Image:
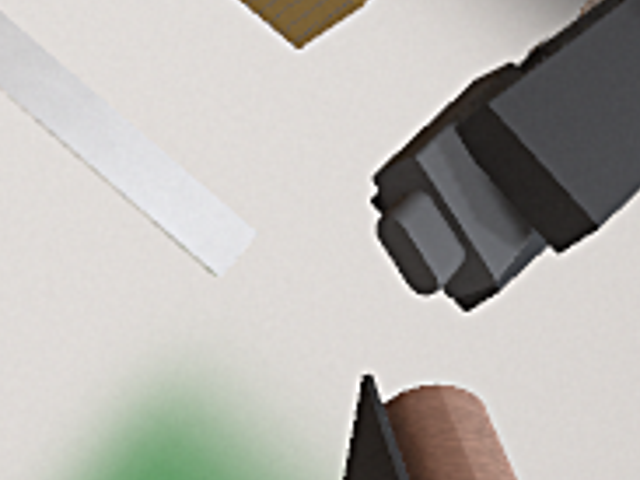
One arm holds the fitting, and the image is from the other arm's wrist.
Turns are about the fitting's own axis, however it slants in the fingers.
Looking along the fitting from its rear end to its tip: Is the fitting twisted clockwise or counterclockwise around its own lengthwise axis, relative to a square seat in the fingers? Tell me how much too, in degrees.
13° counterclockwise
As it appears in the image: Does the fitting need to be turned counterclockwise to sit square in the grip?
yes
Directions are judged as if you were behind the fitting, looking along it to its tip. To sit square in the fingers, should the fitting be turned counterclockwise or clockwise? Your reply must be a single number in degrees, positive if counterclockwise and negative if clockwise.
-13
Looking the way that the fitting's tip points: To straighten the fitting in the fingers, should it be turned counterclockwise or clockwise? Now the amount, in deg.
13° clockwise
